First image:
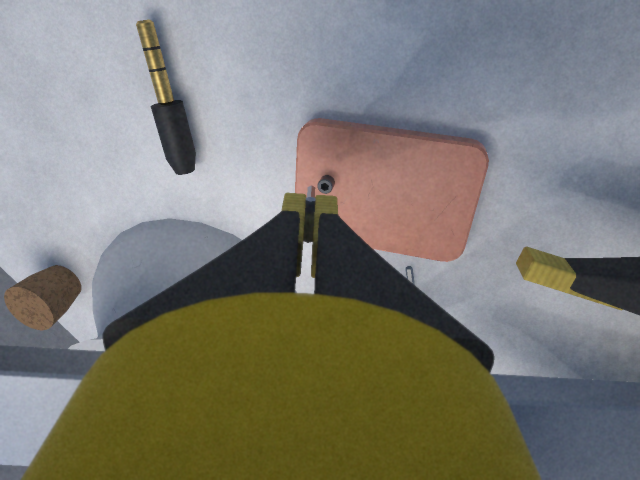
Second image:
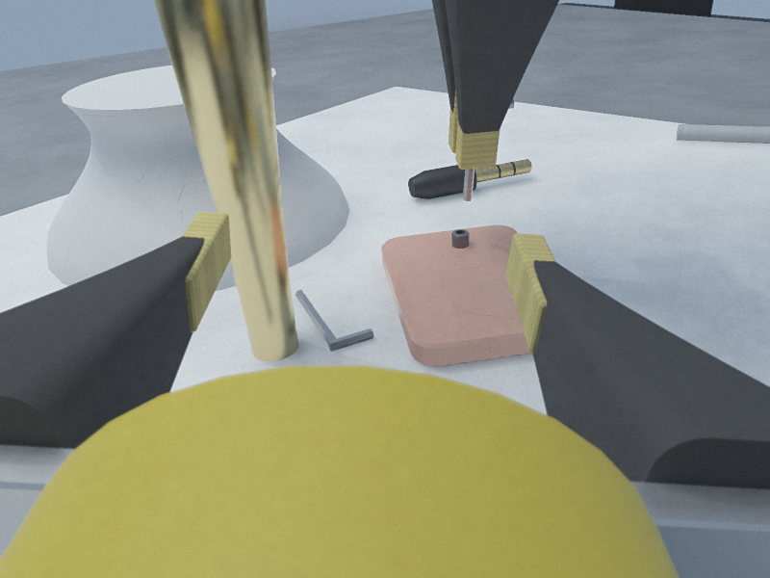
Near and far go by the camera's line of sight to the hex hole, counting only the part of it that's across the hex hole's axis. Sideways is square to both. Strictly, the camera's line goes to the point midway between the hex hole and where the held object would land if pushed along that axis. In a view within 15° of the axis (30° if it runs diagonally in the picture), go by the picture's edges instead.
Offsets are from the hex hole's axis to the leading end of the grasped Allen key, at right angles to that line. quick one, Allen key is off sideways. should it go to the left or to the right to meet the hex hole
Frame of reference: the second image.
to the left
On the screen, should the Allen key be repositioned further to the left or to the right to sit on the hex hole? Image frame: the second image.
It should be repositioned further to the left.
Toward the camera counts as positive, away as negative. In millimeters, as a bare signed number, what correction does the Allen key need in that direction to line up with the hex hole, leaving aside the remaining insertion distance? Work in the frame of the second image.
3.6
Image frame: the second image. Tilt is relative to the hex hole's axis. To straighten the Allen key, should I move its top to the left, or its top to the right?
Top to the left
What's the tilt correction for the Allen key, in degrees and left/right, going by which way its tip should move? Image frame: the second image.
4° right
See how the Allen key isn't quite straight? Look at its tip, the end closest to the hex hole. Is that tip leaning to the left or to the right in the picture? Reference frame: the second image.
Left
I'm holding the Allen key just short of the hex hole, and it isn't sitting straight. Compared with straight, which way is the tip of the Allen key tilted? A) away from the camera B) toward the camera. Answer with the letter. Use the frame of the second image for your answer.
A
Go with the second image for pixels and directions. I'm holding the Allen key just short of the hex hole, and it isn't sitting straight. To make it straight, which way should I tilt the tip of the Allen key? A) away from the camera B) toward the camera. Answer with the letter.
B
